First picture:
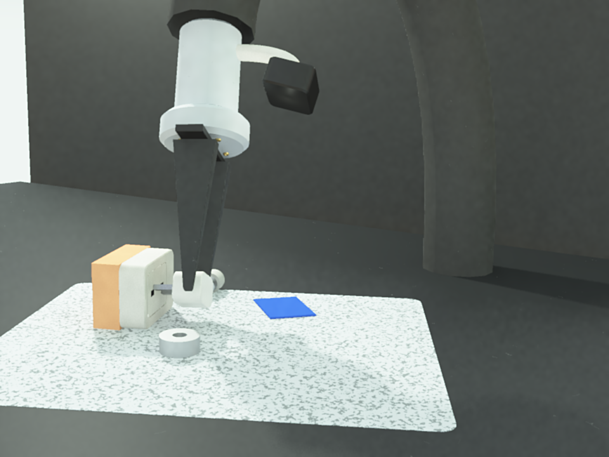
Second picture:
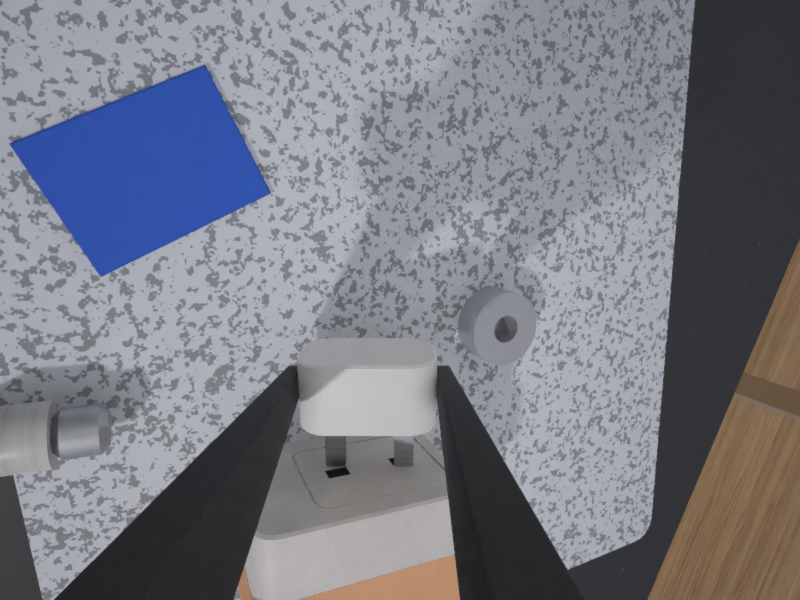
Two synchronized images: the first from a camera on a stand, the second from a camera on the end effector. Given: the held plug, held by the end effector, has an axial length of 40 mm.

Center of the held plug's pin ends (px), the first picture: (158, 289)
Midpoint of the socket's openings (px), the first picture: (157, 289)
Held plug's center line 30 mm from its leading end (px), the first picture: (195, 290)
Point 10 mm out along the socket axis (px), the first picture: (169, 290)
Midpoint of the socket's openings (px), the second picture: (369, 466)
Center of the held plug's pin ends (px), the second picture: (369, 464)
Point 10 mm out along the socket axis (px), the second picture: (370, 438)
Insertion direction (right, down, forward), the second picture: [-0.03, 0.98, 0.21]
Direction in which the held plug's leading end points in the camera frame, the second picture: [0.00, 0.96, 0.27]
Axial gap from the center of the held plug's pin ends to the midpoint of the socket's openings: 0.7 mm
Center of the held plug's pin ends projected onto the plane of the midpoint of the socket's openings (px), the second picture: (369, 466)
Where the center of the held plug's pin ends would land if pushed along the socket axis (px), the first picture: (157, 289)
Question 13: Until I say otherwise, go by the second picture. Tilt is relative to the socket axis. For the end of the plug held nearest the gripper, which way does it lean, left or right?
left
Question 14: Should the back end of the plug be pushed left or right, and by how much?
Right, 2.0°
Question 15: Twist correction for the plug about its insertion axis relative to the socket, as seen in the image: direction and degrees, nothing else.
counterclockwise 24.2°
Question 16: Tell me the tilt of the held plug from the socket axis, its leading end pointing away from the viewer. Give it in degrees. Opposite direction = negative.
3.5
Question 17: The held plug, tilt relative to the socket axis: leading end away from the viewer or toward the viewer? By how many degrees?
Away, 3.5 deg
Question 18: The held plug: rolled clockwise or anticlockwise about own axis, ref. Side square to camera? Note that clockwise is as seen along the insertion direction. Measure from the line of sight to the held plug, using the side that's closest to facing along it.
Clockwise
